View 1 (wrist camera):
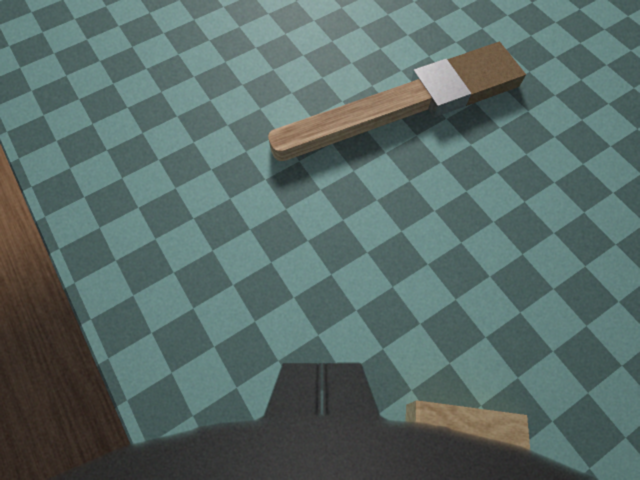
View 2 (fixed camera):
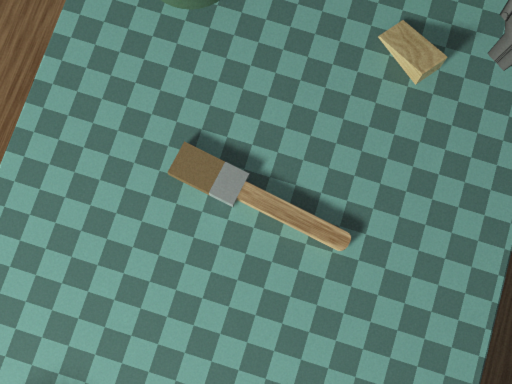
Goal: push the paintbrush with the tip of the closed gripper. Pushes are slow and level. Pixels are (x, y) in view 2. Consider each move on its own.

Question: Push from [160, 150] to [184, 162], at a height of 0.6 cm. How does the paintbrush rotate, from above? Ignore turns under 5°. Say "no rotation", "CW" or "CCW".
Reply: no rotation

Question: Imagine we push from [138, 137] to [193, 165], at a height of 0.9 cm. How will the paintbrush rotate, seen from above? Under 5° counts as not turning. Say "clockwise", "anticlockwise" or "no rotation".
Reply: no rotation

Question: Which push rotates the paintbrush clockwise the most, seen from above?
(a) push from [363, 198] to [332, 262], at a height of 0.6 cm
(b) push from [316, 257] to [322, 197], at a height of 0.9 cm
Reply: (a)
